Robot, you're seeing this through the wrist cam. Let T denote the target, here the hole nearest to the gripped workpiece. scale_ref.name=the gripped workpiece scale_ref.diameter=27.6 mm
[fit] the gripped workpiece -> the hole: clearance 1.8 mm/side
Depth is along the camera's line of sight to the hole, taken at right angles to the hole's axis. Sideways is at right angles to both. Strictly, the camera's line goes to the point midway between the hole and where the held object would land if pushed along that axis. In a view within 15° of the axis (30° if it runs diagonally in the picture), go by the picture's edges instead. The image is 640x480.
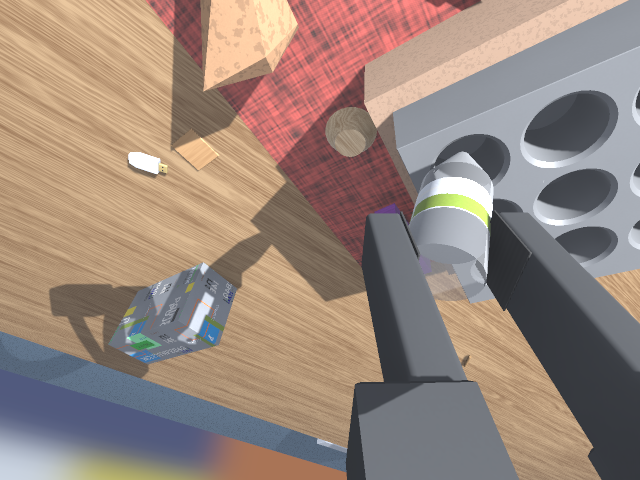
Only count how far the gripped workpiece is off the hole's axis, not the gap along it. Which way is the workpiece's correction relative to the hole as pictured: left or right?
Right
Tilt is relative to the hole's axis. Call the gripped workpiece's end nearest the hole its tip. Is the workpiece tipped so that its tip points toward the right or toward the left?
Its tip points toward the right.
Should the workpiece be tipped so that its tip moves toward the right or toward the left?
Its tip should move toward the left.
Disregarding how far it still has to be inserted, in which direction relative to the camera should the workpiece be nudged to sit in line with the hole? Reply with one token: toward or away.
away
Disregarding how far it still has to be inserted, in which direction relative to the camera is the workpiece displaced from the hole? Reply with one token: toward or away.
toward
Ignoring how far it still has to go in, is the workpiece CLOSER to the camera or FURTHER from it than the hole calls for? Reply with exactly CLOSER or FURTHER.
CLOSER
